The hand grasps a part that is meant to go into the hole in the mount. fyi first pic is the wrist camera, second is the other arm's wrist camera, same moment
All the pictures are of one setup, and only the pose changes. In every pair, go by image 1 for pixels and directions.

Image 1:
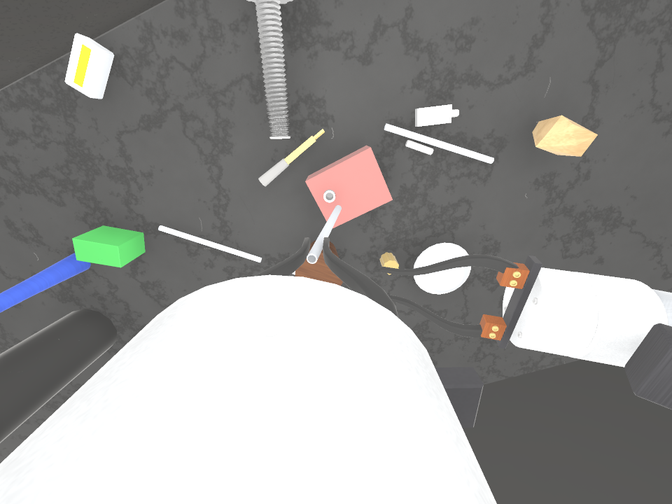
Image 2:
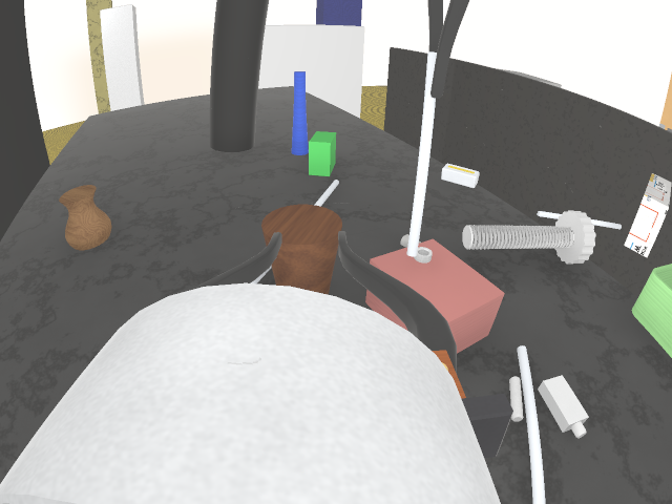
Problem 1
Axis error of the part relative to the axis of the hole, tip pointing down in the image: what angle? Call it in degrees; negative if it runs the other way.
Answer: 1
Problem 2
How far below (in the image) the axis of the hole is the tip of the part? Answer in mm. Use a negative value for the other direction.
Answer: 10.3
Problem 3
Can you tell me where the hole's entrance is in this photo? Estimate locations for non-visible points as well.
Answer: (329, 196)
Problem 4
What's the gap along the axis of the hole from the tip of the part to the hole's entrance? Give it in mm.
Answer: 3.9 mm

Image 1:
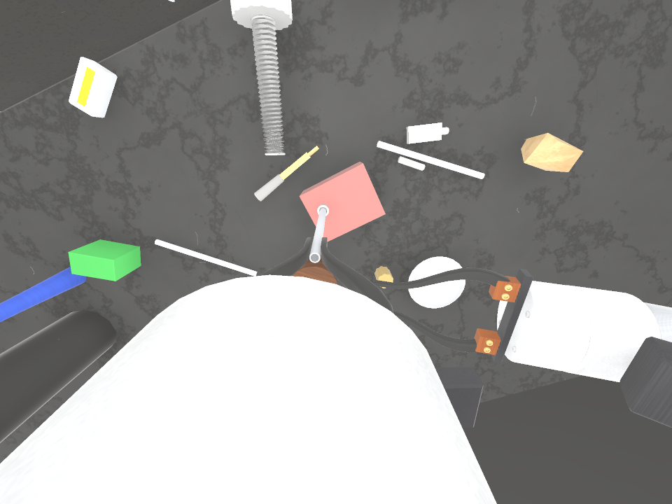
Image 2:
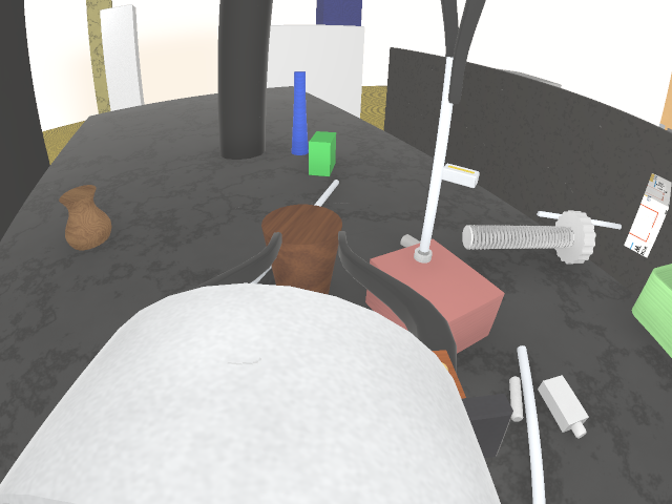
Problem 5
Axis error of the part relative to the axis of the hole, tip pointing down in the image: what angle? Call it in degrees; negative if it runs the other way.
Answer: 0
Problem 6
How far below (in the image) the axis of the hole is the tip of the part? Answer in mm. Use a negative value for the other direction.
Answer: 0.0
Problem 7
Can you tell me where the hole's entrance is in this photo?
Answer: (323, 211)
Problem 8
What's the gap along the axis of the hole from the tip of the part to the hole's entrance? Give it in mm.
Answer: 1.7 mm

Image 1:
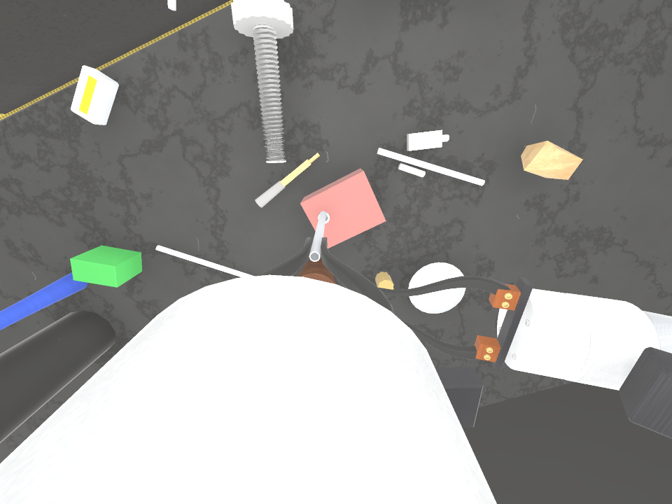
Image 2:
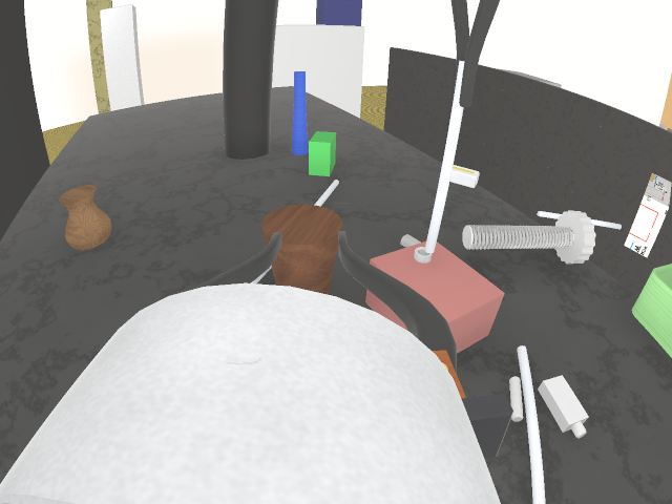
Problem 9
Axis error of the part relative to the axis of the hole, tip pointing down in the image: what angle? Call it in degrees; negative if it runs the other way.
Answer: 2
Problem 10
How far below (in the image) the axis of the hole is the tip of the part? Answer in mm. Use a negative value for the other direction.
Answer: -3.9
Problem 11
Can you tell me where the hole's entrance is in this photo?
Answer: (323, 218)
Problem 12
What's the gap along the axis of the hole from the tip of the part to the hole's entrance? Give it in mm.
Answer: 0.5 mm

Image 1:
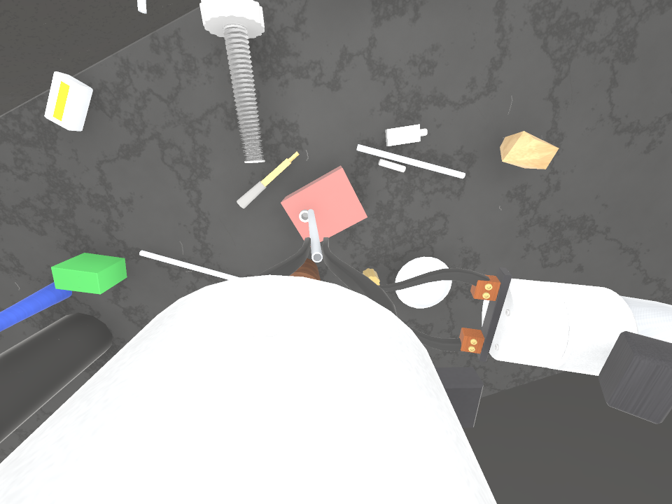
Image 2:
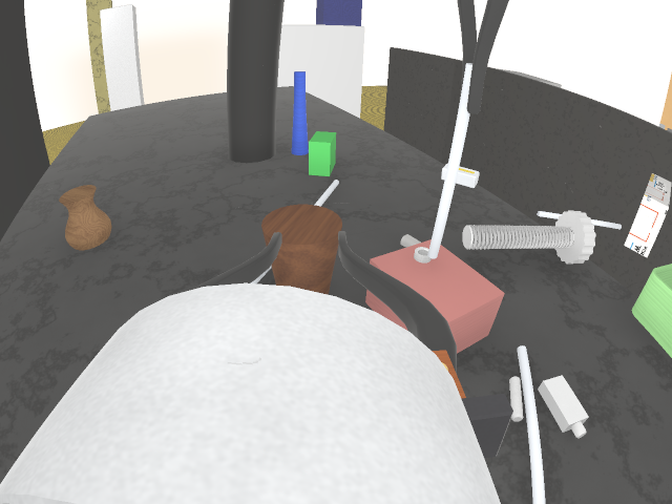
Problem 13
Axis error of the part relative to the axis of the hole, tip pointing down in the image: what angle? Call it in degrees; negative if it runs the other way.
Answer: 0
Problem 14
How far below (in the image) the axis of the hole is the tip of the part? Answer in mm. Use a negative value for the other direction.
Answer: -4.4
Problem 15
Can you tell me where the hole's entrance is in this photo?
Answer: (304, 216)
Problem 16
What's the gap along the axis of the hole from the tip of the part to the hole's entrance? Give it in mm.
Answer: 1.2 mm

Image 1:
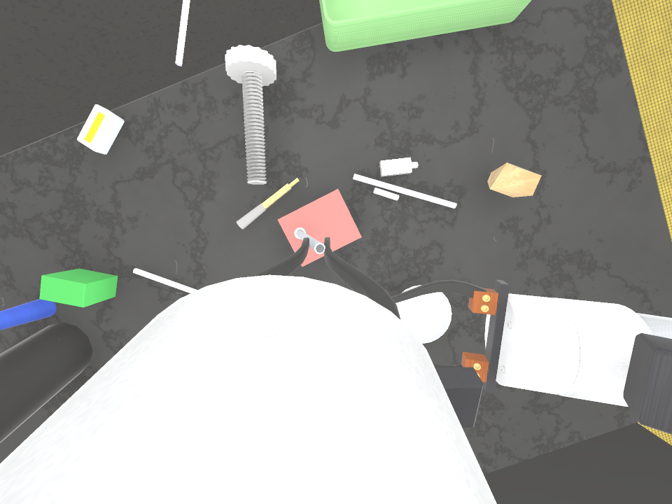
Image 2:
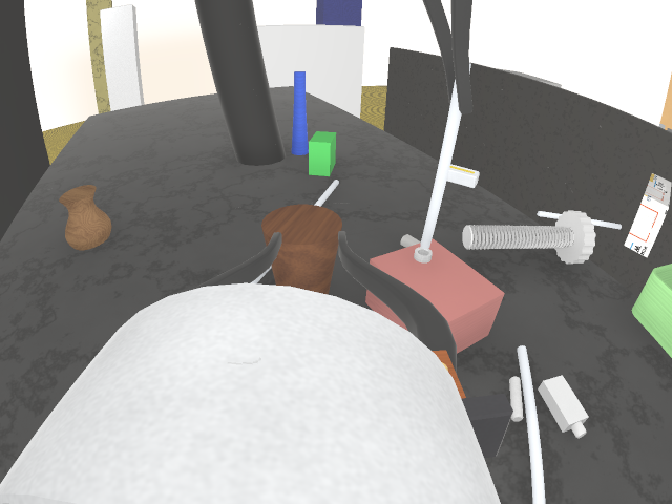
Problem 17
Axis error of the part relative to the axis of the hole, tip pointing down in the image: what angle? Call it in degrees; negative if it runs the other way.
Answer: -2
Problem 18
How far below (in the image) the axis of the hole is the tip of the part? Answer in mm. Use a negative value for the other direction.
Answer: -0.1
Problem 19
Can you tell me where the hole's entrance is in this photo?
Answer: (300, 233)
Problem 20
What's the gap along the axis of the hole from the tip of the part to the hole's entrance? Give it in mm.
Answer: 4.8 mm
